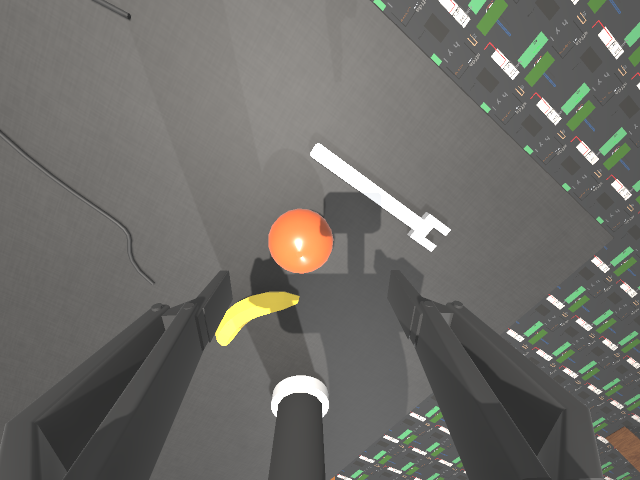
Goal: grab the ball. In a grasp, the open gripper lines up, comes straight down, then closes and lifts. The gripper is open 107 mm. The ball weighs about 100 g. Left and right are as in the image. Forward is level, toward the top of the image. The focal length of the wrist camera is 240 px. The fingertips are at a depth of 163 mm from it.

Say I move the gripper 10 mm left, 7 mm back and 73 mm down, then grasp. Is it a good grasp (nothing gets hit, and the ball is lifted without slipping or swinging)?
No

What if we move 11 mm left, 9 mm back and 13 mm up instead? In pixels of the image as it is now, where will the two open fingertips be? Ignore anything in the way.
[209, 307] and [376, 306]

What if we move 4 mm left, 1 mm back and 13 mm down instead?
[231, 276] and [377, 275]

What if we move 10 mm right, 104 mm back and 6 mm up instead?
[258, 400] and [390, 397]

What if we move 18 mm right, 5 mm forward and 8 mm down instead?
[260, 272] and [411, 272]

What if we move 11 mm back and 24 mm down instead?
[242, 280] and [378, 280]

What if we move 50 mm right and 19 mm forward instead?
[305, 258] and [466, 258]

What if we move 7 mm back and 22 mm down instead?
[241, 277] and [379, 276]

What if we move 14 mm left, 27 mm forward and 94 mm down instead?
[242, 211] and [349, 212]
